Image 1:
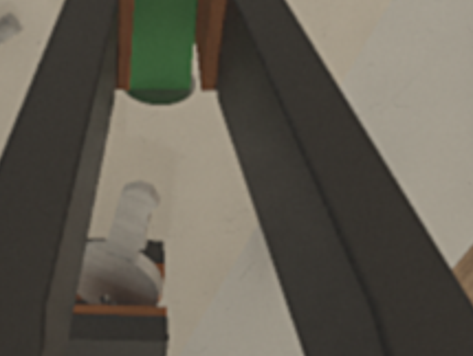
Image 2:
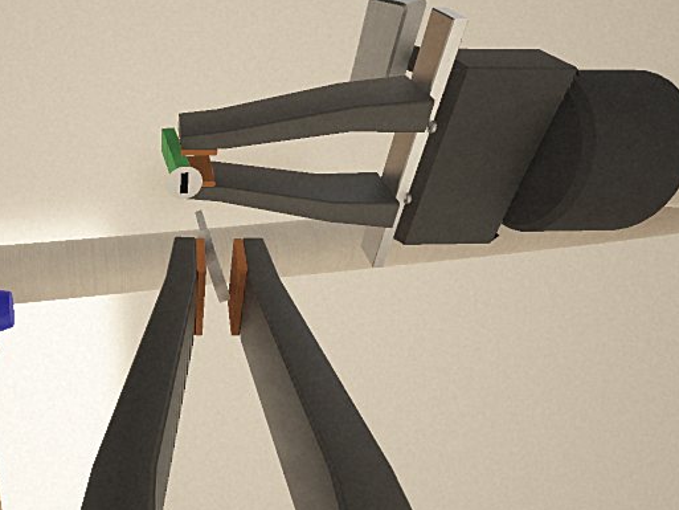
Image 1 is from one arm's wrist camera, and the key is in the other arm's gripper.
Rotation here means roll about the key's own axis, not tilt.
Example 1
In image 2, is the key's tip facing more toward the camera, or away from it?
away
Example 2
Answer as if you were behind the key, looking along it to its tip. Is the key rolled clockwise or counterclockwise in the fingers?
counterclockwise
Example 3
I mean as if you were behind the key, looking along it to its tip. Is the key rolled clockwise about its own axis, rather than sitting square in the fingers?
no
